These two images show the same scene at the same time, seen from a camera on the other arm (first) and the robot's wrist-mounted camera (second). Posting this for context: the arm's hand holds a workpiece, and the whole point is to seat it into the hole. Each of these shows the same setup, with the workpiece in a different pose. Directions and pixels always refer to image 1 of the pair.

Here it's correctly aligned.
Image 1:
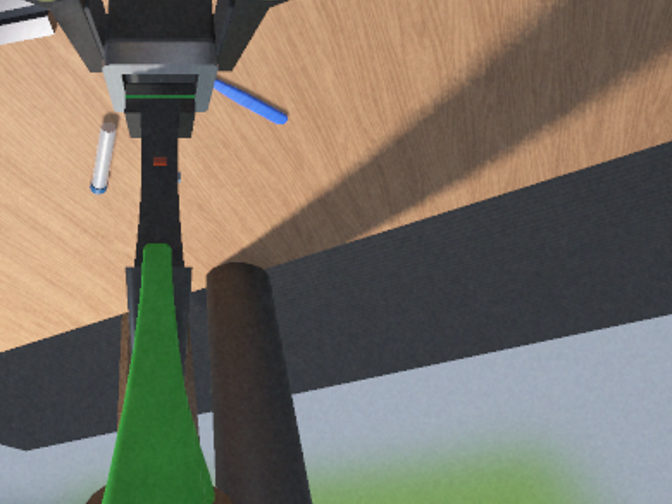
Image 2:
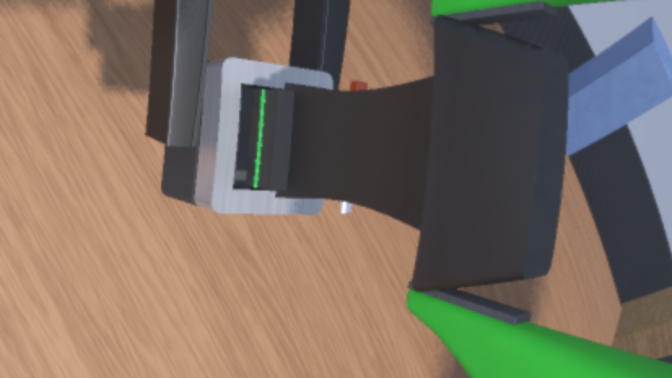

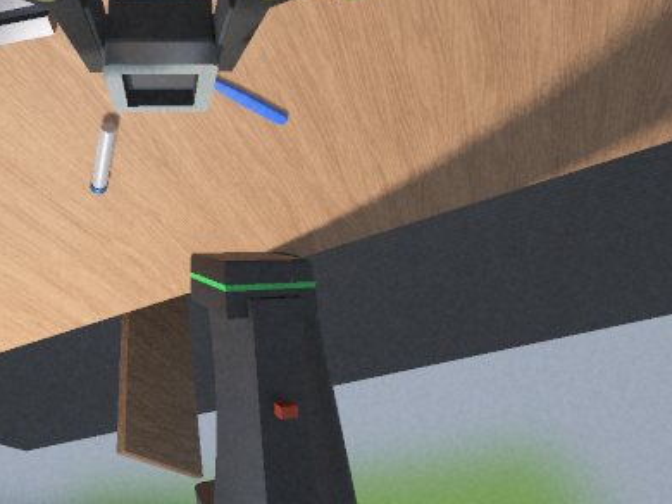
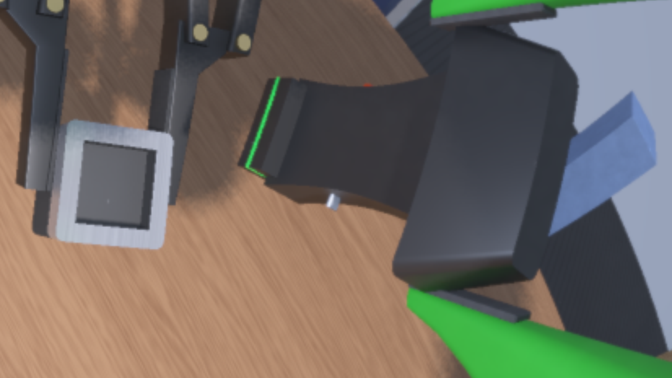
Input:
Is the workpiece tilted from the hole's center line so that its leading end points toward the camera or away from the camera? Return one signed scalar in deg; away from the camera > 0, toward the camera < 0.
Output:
-8

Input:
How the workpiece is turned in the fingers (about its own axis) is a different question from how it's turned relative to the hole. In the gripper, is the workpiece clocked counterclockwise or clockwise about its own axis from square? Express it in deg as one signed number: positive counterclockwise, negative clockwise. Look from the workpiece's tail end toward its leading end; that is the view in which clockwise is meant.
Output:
-19
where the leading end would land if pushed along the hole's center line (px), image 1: [227, 74]
